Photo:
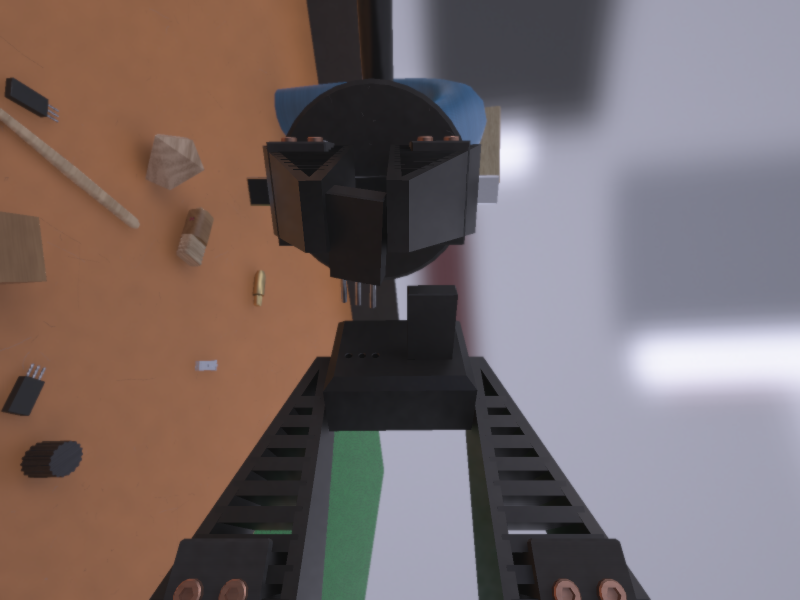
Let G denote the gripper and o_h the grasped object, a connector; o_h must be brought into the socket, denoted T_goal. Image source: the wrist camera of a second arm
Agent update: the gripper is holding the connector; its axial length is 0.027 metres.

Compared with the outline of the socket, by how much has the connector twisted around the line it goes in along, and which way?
Clockwise, 13°.
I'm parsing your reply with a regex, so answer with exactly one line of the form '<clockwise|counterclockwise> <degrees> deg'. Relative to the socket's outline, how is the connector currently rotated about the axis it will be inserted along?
clockwise 13 deg
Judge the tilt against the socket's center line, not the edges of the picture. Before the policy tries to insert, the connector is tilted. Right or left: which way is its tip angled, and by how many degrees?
Left, 3 degrees
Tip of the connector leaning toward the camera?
No
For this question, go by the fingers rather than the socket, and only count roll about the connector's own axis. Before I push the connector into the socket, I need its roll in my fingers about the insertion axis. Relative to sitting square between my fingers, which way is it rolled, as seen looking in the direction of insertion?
Clockwise
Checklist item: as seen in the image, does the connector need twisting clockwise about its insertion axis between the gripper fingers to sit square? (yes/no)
No
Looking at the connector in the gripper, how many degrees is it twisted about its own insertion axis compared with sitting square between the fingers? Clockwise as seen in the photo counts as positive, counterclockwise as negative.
13°
